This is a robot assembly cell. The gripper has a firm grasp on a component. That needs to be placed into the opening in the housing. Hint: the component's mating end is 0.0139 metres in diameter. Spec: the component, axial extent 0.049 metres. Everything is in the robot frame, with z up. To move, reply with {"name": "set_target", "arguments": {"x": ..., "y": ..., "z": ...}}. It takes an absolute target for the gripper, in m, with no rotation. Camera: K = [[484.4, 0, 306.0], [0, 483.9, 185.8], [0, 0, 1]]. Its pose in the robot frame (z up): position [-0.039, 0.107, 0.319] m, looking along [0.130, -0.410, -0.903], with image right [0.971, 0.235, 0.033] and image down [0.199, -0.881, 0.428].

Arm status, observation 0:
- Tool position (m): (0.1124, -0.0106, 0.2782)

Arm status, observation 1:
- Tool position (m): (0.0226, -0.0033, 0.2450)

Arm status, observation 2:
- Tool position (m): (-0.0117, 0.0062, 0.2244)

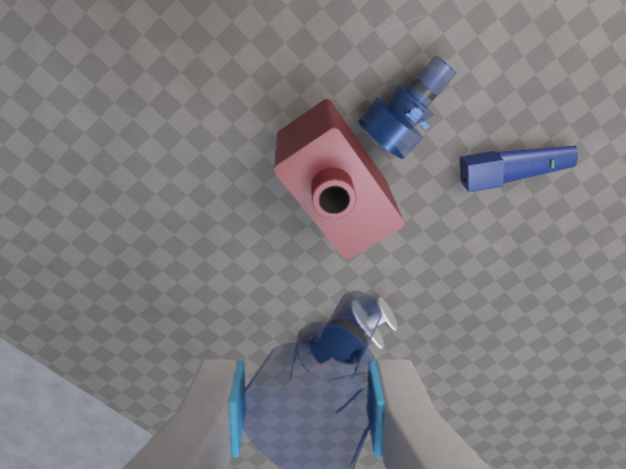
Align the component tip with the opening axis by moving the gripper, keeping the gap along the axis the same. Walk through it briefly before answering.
Now at (-0.0117, 0.0062, 0.2244)
Move by (-0.0038, 0.0030, 0.0000)
x: -0.0117 - 0.0038 = -0.0155
y: 0.0062 + 0.0030 = 0.0092
z: 0.2244 + 0.0000 = 0.2244
Answer: {"name": "set_target", "arguments": {"x": -0.0155, "y": 0.0092, "z": 0.2244}}
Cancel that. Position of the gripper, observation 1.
(0.0226, -0.0033, 0.2450)
